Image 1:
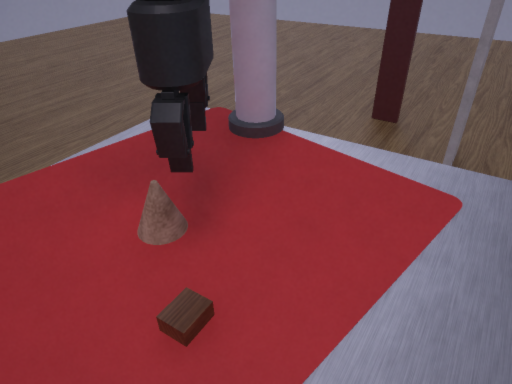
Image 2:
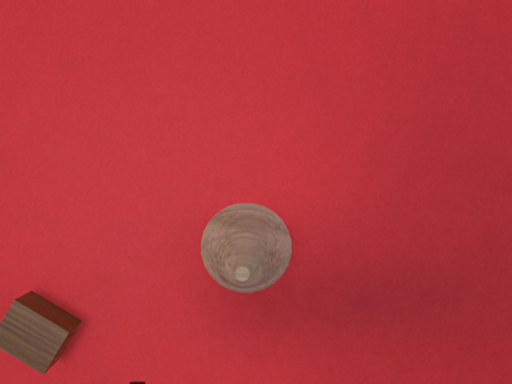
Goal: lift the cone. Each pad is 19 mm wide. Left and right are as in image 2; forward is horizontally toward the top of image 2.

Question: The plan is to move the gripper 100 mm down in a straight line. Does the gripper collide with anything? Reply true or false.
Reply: true
